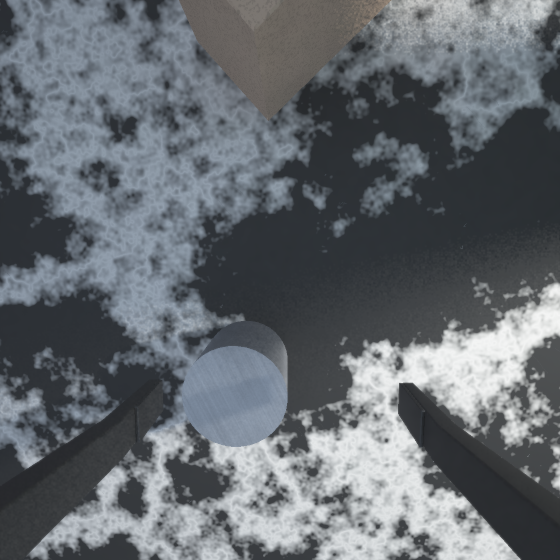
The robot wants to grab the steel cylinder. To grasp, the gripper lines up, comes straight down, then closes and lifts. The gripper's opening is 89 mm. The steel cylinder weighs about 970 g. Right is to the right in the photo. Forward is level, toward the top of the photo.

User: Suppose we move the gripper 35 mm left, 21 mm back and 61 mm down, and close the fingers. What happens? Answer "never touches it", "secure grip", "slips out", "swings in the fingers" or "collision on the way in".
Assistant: secure grip

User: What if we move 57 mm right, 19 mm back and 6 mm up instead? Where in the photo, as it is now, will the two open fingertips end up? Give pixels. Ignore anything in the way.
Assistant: (313, 451) and (559, 455)

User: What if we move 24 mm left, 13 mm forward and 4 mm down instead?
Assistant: (104, 357) and (333, 359)

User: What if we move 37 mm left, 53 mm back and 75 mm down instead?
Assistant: (152, 419) and (294, 422)

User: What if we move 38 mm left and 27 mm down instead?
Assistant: (103, 366) and (294, 369)
